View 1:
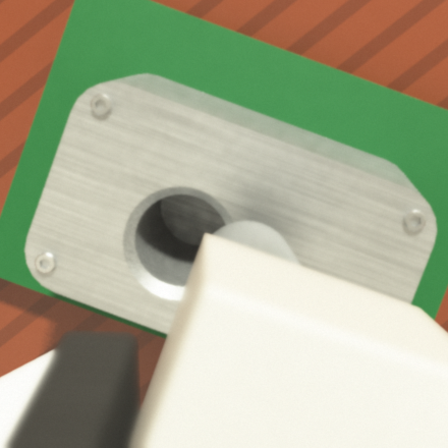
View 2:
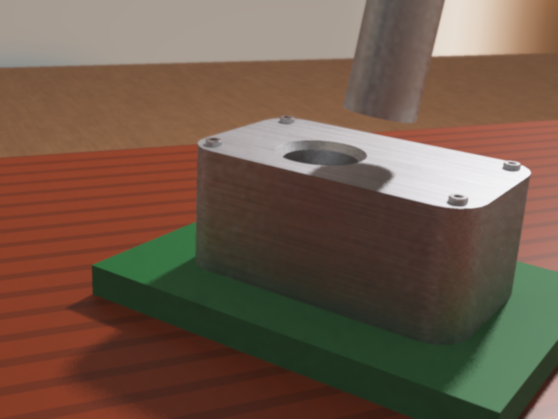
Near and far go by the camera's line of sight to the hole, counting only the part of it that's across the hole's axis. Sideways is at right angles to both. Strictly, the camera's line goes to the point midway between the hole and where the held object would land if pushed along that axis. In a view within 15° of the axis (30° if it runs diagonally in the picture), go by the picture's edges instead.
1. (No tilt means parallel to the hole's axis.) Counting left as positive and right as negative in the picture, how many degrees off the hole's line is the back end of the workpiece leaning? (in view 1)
-4°
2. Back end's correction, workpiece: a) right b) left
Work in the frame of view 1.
b
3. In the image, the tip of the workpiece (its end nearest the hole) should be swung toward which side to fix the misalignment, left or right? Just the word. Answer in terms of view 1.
right
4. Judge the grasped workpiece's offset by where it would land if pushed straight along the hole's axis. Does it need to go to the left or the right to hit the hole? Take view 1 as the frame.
left
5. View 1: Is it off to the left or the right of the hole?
right
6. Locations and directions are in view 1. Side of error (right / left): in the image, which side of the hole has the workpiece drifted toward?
Right
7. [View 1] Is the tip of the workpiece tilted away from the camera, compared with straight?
Yes
